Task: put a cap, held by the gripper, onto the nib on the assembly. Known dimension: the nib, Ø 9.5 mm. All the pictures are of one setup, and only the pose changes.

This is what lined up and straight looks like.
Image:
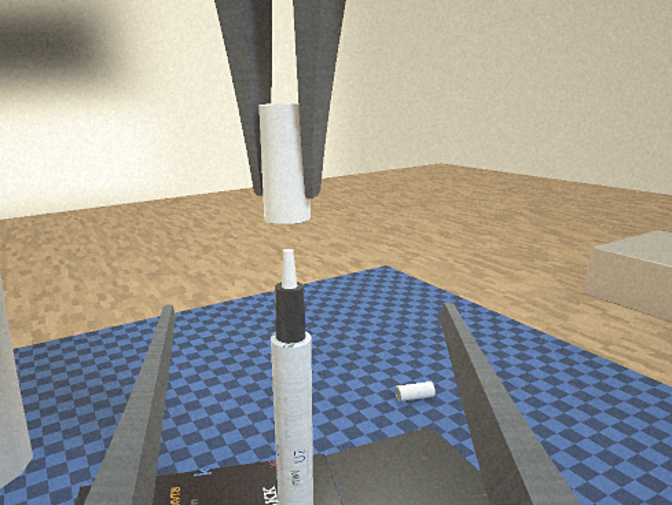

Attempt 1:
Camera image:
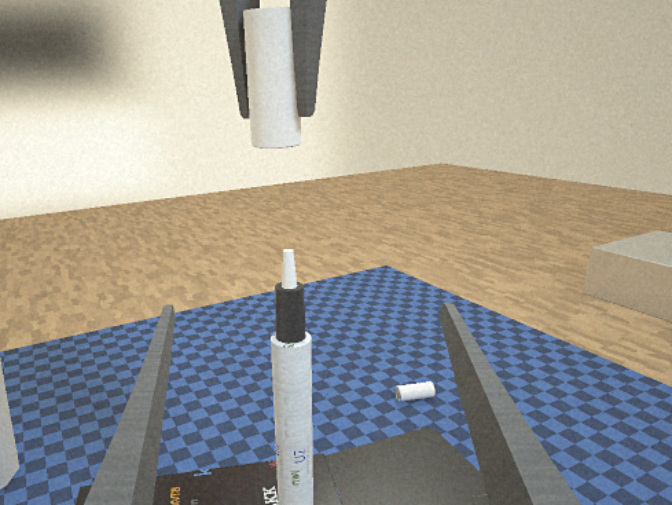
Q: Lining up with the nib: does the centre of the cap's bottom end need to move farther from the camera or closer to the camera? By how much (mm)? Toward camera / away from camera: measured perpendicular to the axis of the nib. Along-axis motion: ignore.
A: 4.3 mm farther
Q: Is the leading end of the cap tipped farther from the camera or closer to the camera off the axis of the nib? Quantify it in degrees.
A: 4° farther

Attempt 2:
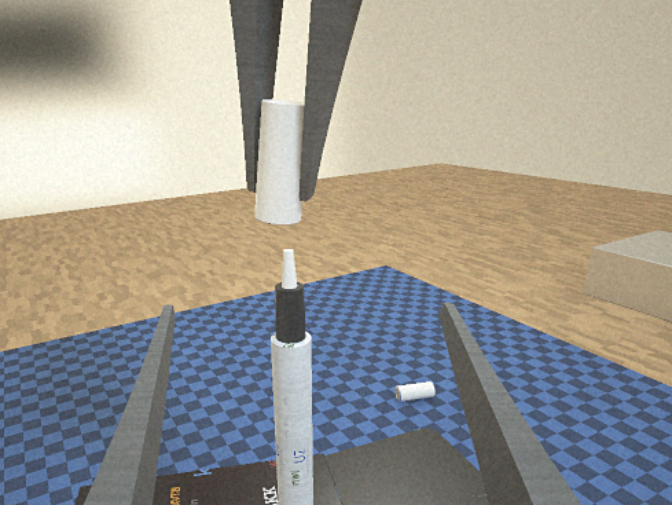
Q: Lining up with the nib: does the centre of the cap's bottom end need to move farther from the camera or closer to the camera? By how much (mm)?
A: 1.0 mm farther
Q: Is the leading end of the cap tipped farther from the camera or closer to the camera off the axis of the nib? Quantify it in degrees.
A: 3° farther

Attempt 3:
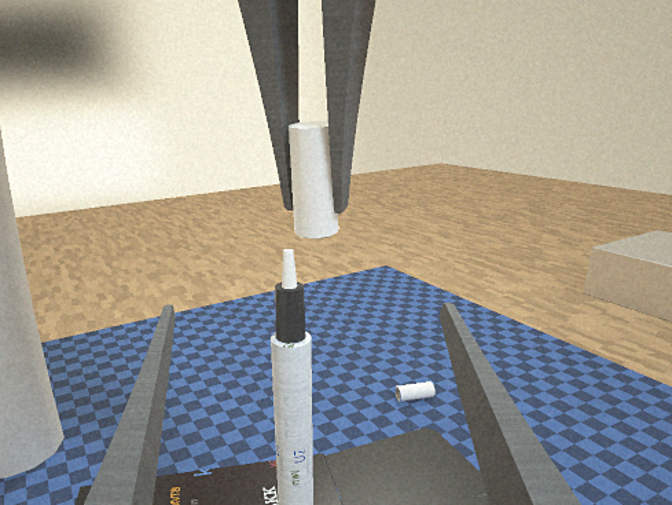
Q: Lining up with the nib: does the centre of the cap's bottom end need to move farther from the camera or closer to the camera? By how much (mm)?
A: 6.5 mm closer
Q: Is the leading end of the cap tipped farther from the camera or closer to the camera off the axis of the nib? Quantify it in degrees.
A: 4° farther

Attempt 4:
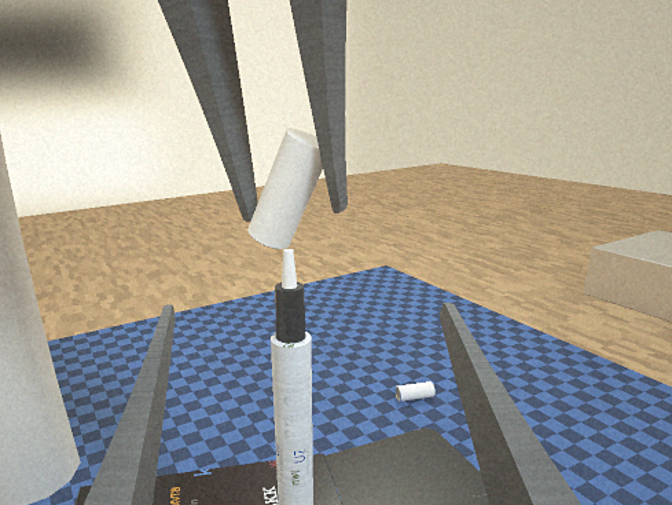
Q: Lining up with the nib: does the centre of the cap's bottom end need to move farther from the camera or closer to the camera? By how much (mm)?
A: 3.2 mm closer
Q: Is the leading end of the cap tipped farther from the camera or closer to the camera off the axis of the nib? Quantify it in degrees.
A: 10° farther

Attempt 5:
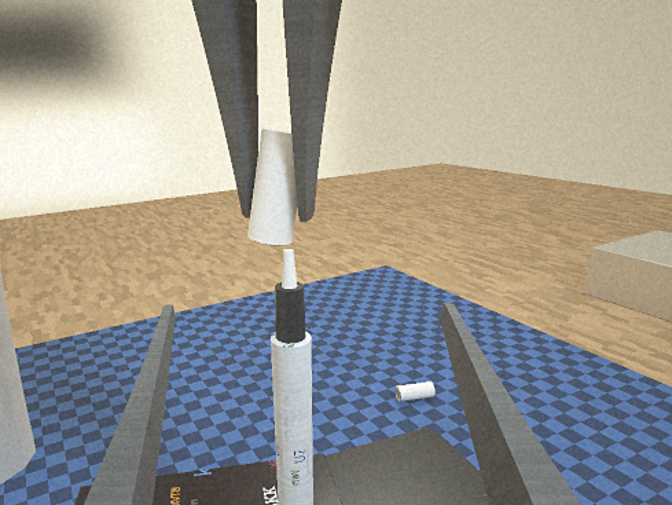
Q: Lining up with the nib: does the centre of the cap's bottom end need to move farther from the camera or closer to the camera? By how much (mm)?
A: 3.1 mm closer
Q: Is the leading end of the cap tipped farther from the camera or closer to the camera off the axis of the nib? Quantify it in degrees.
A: 2° closer

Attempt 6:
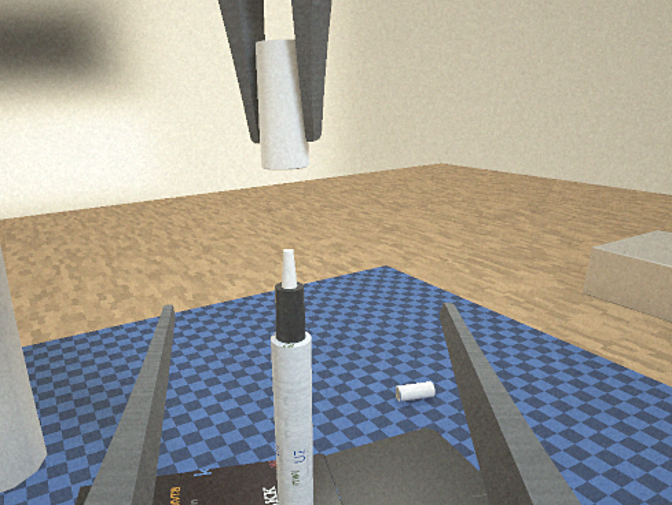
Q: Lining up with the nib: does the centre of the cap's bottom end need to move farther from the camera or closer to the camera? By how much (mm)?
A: 0.1 mm closer
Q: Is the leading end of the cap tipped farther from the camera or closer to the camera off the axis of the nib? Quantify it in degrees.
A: 0°

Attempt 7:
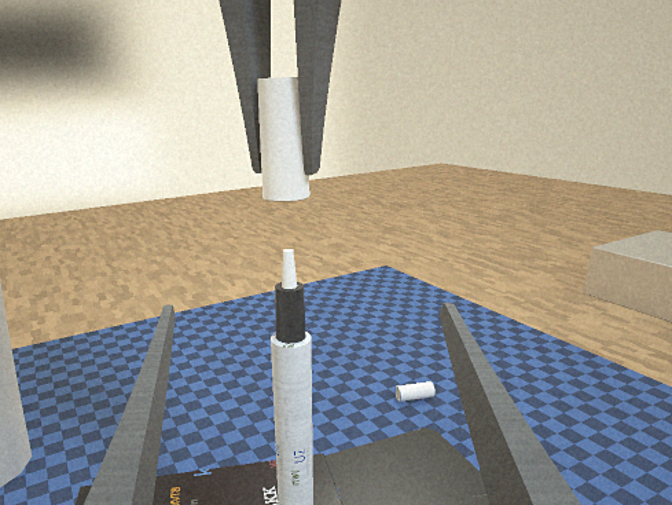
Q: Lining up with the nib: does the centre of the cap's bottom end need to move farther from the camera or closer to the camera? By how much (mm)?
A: 0.2 mm closer
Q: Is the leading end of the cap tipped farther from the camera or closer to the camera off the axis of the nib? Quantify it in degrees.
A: 0°
